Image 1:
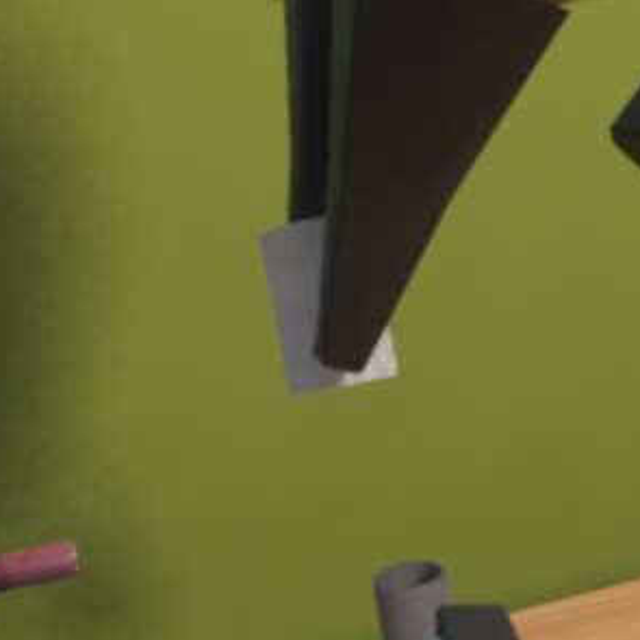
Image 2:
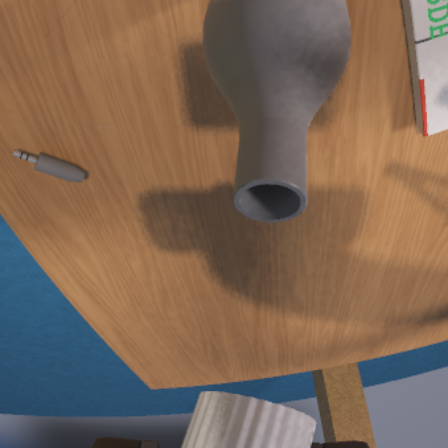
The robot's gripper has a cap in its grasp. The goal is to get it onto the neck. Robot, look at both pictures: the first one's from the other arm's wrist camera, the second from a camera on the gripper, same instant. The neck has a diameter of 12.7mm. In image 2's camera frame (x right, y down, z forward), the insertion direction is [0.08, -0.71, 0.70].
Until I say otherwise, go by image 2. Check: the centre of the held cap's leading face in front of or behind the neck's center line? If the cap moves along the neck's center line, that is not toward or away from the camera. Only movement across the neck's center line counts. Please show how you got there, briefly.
Image 2: leading end at (257, 410), neck at (270, 202)
Image 1: leading end at (344, 385), neck at (410, 574)
Let g be the gap along the axis, d the offset away from image 2's camera, and s the offset to the right in image 2
s ≈ -0.1 mm
In image 2 it looks 30.9 mm out along the axis: 0.82 g + 0.58 d = 30.9
In image 1 it looks -5.8 mm across the axis (right is positive): -0.98 d + 0.22 s = -5.8
Solving: g = 33.5 mm, d = 5.9 mm
So: behind
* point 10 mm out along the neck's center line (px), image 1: (401, 518)
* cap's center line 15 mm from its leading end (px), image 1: (325, 290)
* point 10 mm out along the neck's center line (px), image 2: (267, 254)
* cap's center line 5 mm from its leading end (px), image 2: (248, 442)
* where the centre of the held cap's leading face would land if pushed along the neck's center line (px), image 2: (268, 221)
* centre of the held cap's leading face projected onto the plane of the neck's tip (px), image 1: (376, 582)
